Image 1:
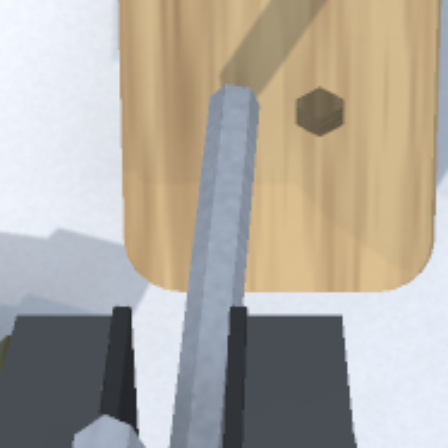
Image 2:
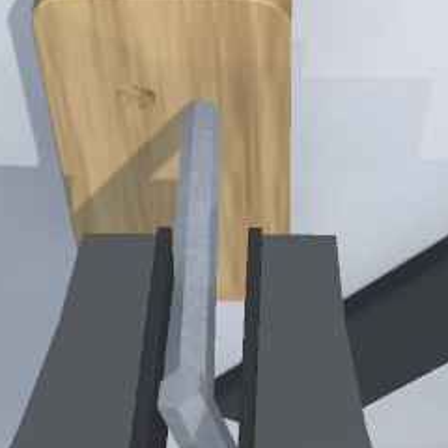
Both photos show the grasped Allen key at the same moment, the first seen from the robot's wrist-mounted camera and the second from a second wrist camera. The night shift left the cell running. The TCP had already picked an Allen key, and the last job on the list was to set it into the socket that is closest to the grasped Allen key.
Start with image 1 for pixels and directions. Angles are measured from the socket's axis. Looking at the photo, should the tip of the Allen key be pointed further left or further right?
It should be pointed further left.
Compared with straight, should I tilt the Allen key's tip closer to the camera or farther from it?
Farther from the camera.
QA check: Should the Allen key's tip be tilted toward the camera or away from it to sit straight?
The tip should be tilted 21° away from the camera.
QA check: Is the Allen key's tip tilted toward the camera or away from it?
The tip is tilted 21° toward the camera.
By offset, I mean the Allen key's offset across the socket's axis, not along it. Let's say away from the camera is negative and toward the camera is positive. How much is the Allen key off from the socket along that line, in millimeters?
+1.5 mm
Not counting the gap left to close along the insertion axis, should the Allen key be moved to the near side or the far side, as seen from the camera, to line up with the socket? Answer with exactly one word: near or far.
far
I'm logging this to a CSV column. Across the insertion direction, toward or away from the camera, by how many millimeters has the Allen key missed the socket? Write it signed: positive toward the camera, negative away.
1.5
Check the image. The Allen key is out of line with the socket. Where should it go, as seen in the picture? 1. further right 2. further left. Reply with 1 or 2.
1
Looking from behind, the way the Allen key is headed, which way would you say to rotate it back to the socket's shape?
Clockwise.
